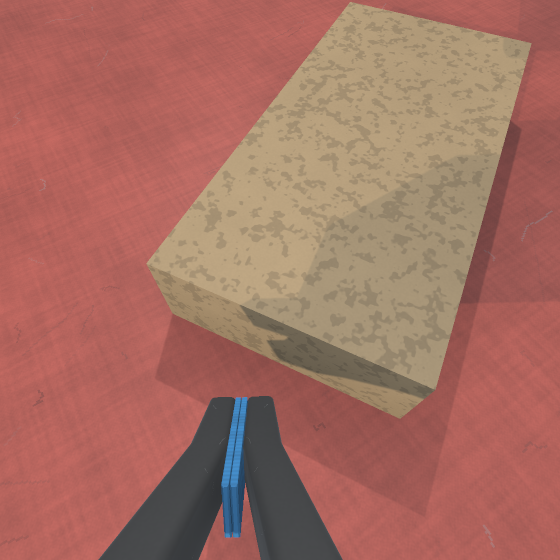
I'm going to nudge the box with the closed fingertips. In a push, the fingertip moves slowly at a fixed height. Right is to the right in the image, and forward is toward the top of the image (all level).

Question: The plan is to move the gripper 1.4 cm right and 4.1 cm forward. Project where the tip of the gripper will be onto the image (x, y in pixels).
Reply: [290, 290]

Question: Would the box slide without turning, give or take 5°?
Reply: Yes

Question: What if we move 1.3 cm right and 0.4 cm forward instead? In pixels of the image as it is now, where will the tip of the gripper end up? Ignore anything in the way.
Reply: [289, 405]

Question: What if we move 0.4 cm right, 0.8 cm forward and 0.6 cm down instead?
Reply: [259, 393]
